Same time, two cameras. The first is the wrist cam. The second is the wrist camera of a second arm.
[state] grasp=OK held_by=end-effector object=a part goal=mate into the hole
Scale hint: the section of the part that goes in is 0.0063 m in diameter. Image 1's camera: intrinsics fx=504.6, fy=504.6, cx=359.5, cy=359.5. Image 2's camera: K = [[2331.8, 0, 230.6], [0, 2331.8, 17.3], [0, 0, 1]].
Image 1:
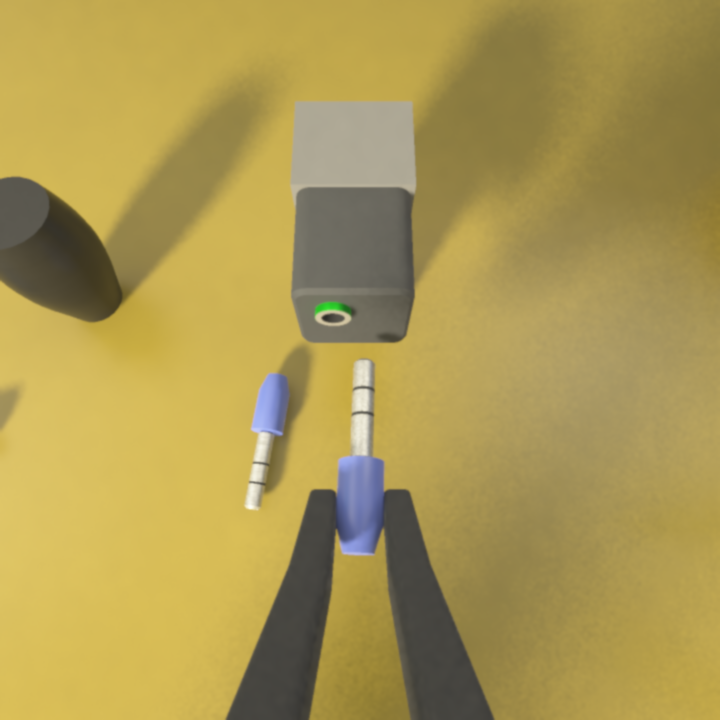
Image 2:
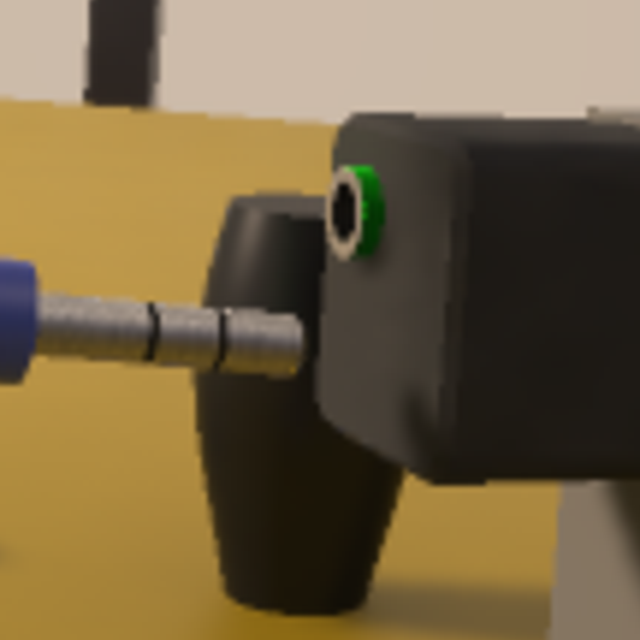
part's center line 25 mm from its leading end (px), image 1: (362, 443)
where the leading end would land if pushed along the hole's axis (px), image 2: (369, 346)
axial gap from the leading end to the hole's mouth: 8.1 mm
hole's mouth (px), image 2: (344, 212)
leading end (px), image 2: (299, 346)
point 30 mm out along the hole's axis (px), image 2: (81, 207)
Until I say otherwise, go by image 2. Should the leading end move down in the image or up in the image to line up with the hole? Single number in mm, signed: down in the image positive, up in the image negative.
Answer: -14.3
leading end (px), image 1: (364, 361)
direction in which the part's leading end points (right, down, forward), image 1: [0.03, -0.91, 0.42]
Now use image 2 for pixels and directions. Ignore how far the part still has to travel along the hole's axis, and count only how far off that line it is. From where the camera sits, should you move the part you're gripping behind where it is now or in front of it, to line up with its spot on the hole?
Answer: Behind
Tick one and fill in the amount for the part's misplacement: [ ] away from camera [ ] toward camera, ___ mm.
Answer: Toward camera, 6.6 mm
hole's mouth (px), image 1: (333, 318)
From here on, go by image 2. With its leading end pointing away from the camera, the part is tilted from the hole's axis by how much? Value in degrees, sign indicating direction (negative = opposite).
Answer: -1
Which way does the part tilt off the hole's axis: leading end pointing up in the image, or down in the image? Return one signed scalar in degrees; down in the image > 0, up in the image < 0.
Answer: 5
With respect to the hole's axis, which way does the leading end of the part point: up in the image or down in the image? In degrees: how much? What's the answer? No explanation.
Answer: 5° down
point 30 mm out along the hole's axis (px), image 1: (330, 424)
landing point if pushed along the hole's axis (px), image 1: (364, 336)
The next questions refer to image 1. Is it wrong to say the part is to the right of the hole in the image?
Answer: No
